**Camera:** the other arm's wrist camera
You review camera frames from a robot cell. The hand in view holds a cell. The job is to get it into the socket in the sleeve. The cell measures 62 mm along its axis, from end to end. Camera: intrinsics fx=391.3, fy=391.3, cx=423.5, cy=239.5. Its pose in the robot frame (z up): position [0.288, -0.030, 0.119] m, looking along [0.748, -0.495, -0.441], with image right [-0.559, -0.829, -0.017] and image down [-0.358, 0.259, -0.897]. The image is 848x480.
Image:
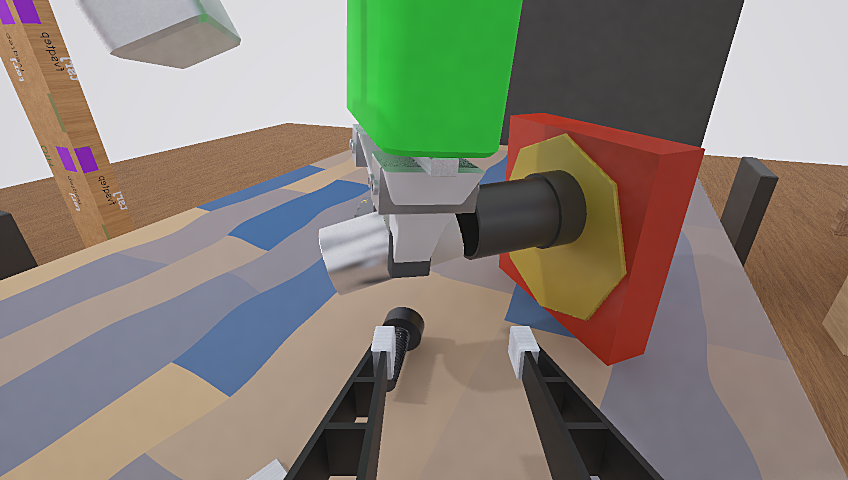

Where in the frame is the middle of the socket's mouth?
[463, 224]

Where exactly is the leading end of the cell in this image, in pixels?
[452, 223]

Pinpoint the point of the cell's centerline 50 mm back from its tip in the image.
[353, 255]

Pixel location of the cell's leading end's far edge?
[447, 223]

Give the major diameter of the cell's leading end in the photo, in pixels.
68 px

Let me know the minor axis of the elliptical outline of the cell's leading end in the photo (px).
11 px

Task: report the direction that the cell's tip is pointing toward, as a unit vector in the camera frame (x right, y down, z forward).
[0.95, -0.30, 0.08]

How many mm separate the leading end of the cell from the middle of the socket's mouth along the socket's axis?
8.6 mm

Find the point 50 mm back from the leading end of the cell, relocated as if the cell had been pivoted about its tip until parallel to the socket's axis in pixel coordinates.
[349, 241]

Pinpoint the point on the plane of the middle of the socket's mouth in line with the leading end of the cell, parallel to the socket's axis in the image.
[468, 220]

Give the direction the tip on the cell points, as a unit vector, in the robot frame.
[-0.36, -0.91, 0.22]

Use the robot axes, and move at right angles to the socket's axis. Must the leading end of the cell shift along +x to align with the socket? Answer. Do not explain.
yes

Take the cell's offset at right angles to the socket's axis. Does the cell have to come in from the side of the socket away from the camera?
No

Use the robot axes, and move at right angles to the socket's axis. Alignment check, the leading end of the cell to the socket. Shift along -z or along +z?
-z

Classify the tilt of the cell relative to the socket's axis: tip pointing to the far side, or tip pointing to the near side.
near side

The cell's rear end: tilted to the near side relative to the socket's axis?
no

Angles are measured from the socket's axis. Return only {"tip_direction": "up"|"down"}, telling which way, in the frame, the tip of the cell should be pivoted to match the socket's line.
{"tip_direction": "down"}

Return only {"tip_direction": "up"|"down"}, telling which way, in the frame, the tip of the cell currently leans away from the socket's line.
{"tip_direction": "up"}

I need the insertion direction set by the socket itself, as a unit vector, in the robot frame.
[-0.23, -0.97, 0.00]
